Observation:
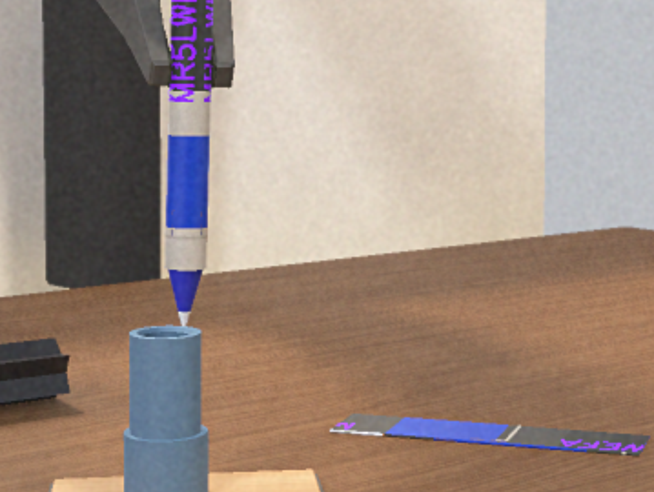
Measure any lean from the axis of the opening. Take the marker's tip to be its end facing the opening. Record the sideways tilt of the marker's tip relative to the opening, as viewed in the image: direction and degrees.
Left, 2°

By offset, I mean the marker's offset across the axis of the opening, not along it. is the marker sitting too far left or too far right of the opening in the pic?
too far right

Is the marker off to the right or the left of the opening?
It's off to the right.

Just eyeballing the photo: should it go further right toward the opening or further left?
It should go further left.
